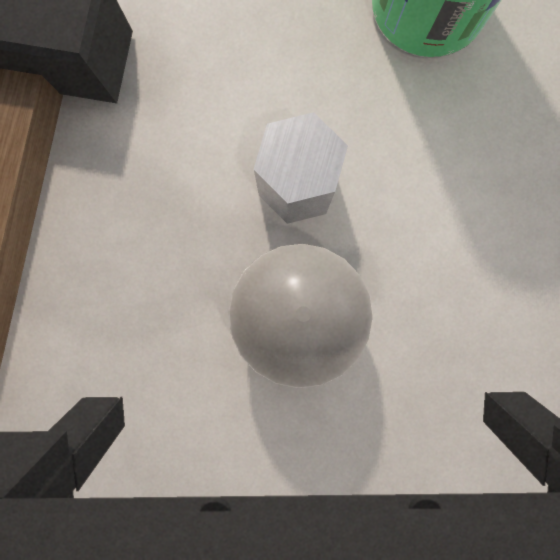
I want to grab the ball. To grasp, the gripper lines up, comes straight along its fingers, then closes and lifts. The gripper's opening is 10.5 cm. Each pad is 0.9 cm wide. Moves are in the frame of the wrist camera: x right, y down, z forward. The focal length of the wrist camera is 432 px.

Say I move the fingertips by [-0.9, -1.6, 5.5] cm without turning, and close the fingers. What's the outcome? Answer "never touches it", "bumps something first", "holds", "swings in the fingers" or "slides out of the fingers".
slides out of the fingers

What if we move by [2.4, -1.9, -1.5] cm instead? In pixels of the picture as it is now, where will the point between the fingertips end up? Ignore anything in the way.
[400, 352]

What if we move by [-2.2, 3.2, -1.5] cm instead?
[222, 548]

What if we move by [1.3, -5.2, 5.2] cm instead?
[327, 244]
